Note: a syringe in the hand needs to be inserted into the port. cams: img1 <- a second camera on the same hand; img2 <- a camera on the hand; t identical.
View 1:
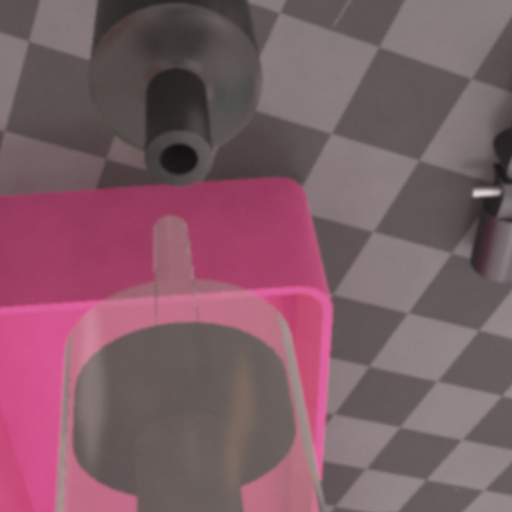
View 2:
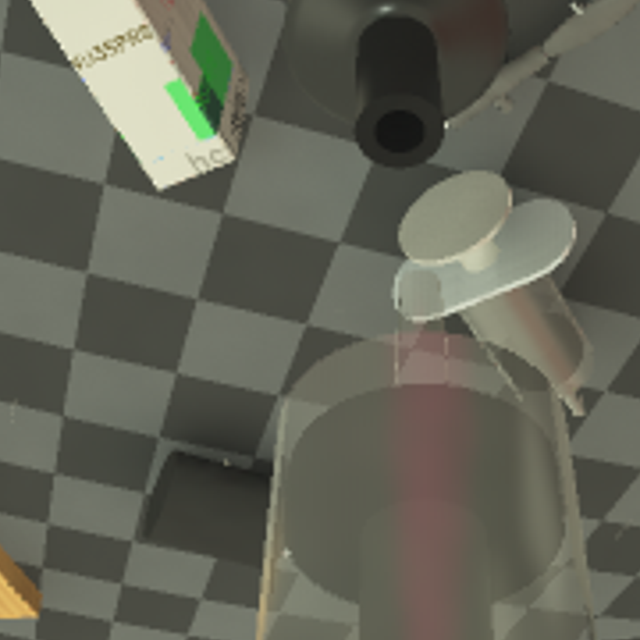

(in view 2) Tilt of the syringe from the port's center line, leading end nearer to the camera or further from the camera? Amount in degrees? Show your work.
Leading end at (420,285)
30 mm back along its center line: (424,532)
If it were straight, that would be at (436,545)
The difference has a component of 12.3 px nearer to the camera
At about 7.17 px/mm, that's 12.3 / 7.17 = 1.7 mm
Its tail end leans asin(1.7 / 30) = 3° that way, so its leading end points further from the camera
Answer: 3 degrees further
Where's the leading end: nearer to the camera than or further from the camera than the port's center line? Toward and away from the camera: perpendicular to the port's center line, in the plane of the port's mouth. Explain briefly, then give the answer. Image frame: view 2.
View 2: leading end at (420,285), port at (399,131)
View 1: leading end at (170,227), port at (179,159)
Let g be the gap along the axis, d the offset away from view 2's camera, and s the offset to the right in view 2
s ≈ 1.3 mm
In view 2 it looks 14.9 mm out along the axis: 0.56 g + 0.83 d - 0.01 s = 14.9
In view 1 it looks 8.4 mm out along the axis: 0.57 g - 0.82 d + 0.01 s = 8.4
Solving: g = 20.6 mm, d = 4.1 mm
Answer: Further
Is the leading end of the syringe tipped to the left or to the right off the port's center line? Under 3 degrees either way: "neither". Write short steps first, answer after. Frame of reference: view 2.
Leading end at (420,285)
30 mm back along its center line: (424,532)
If it were straight, that would be at (436,545)
The difference has a component of 11.3 px to the left
At about 12.97 px/mm, that's 11.3 / 12.97 = 0.9 mm
Its tail end leans asin(0.9 / 30) = 2° that way, so its leading end points to the right
Answer: neither
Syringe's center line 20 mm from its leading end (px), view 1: (179,355)
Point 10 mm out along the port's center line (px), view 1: (180,201)
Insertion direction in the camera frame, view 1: [-0.06, -0.64, 0.77]
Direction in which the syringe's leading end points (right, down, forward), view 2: [-0.04, -0.63, 0.77]
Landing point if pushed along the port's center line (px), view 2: (413,161)
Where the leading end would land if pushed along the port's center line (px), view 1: (168,135)
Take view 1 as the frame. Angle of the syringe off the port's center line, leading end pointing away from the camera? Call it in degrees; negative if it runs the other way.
-3
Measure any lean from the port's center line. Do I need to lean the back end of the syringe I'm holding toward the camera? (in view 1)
Yes.
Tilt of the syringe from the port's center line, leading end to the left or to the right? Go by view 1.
Left
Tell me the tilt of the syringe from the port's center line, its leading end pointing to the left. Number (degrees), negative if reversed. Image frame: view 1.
2
